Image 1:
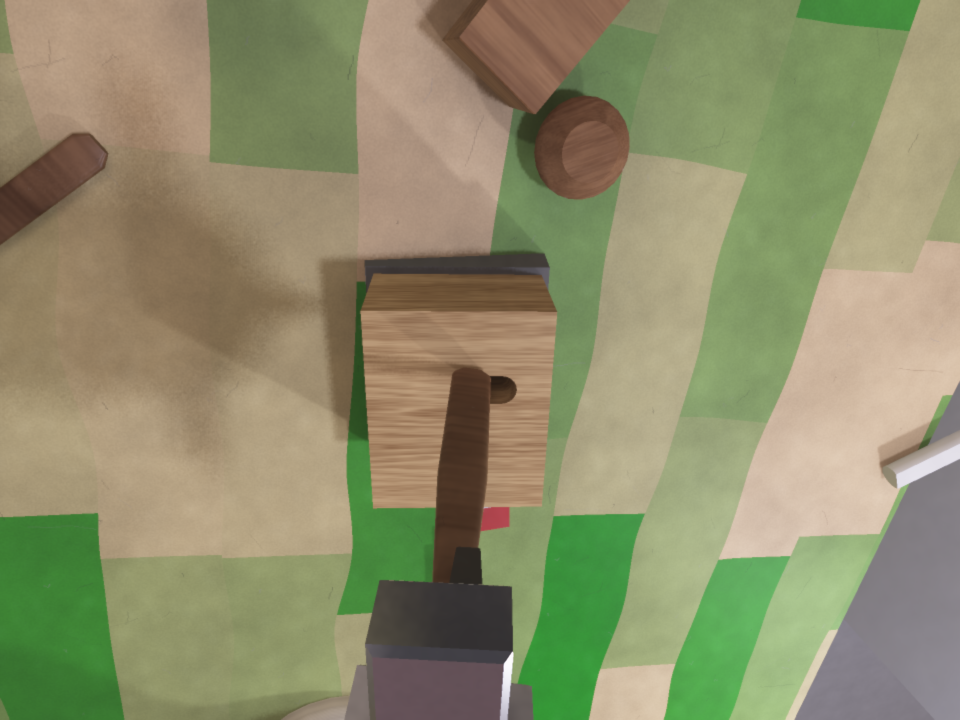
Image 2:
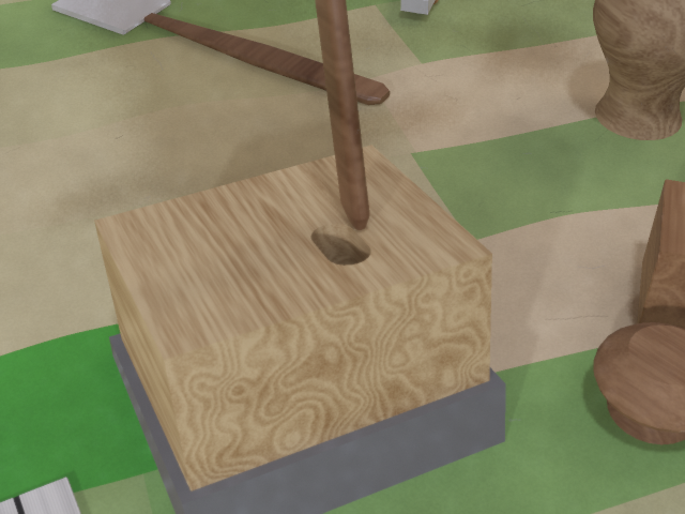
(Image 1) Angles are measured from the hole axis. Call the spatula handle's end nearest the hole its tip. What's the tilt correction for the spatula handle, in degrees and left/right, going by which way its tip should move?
4° left
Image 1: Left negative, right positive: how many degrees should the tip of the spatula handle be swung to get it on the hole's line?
-4°
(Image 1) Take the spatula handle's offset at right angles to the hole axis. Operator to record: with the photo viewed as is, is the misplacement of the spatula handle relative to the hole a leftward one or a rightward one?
Leftward
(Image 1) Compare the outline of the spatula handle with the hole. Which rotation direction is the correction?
Counterclockwise
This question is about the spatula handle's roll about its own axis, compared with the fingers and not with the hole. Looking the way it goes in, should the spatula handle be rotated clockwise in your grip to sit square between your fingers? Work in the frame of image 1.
No
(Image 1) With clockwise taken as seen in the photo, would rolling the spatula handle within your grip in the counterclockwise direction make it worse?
No
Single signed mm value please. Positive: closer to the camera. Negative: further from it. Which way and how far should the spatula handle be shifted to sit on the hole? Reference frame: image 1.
-7.6
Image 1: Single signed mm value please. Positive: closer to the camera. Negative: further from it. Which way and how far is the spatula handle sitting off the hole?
7.6
